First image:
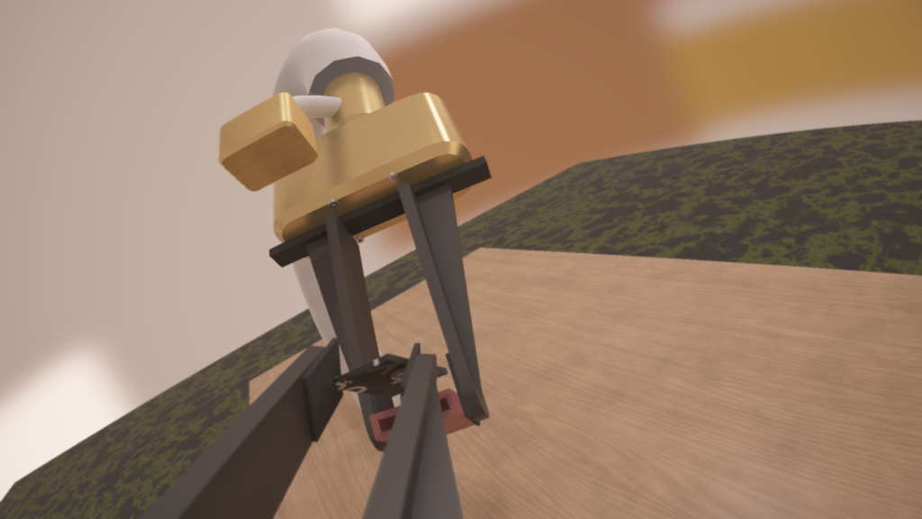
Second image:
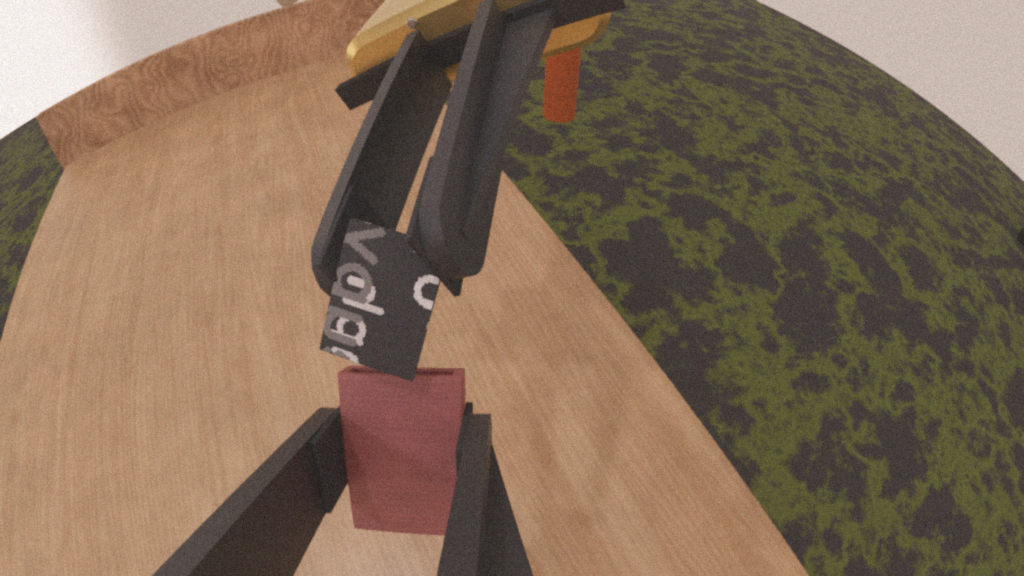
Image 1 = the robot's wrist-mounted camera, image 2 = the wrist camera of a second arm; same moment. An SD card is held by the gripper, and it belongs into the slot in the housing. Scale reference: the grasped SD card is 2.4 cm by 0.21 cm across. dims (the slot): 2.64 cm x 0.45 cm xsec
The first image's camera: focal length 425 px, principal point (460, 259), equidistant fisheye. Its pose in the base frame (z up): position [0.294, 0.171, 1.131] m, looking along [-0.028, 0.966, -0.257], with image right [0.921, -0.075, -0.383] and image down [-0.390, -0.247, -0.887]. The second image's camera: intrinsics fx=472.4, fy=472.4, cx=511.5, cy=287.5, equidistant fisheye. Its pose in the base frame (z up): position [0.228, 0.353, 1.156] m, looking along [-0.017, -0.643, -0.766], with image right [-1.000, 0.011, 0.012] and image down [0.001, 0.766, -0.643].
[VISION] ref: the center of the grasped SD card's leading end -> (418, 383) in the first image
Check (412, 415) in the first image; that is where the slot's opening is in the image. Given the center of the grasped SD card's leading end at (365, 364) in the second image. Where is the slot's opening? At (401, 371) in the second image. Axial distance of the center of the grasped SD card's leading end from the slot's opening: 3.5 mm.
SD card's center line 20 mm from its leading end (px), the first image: (382, 376)
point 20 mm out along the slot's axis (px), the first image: (391, 409)
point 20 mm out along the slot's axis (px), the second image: (399, 292)
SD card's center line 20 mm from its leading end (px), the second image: (385, 283)
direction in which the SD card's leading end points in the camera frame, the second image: [-0.28, 0.95, 0.09]
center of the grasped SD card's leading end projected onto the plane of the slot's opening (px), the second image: (366, 379)
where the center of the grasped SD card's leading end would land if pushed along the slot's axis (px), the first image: (421, 384)
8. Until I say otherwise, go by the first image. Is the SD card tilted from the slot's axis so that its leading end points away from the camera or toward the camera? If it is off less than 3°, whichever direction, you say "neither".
toward
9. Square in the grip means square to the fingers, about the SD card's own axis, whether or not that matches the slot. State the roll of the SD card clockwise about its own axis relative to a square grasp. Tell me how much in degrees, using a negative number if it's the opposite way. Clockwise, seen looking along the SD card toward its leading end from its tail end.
-21
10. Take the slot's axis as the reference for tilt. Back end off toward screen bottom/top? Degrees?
Toward screen bottom, 9°
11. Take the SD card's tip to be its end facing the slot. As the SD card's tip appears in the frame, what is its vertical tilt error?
Tip tilted up
